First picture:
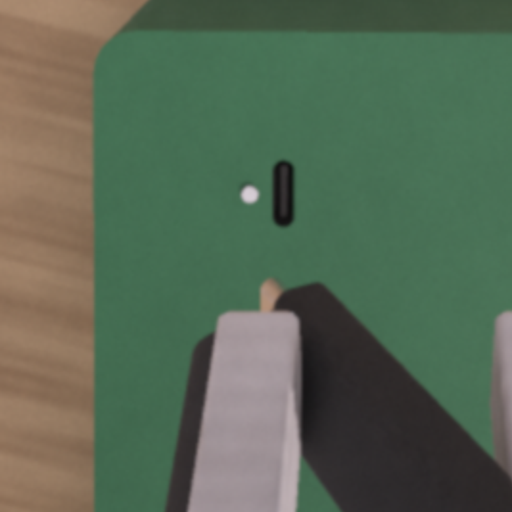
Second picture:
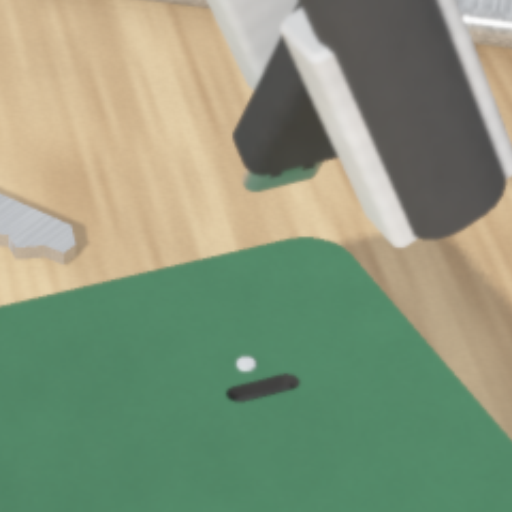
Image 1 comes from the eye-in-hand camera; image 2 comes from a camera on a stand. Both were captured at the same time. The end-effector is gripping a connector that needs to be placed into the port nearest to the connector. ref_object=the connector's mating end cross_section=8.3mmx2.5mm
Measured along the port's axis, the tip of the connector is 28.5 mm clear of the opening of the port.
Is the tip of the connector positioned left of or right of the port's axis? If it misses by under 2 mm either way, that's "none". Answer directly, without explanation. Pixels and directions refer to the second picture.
none
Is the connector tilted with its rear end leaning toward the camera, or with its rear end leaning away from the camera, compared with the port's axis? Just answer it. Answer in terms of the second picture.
Toward
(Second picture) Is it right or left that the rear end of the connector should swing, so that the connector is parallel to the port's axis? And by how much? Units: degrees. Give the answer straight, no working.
Left, 12.8°
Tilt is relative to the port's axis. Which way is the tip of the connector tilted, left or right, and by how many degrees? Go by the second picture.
Left, 12.8 degrees
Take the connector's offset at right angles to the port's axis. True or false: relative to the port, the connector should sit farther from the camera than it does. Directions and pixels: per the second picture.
True
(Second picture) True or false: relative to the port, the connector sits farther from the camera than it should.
False
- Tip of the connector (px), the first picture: x=271, y=316
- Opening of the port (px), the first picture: x=283, y=193
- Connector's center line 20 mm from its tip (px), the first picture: x=360, y=423
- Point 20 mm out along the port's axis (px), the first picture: x=265, y=266
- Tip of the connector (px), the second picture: x=279, y=176
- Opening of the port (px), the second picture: x=263, y=387
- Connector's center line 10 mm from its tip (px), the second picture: x=306, y=125
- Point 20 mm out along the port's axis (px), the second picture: x=276, y=235
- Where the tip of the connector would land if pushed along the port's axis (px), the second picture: x=260, y=398
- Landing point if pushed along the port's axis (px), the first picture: x=295, y=203
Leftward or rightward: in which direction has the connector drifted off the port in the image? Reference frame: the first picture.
Rightward
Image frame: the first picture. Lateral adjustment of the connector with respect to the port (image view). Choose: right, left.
Left
